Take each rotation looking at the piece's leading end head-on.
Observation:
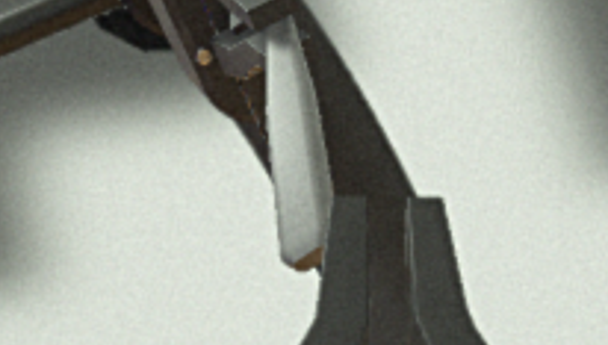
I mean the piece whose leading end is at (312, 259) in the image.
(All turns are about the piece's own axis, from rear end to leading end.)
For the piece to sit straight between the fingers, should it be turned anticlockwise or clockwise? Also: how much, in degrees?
clockwise, 16.6°
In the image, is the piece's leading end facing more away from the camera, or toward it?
toward
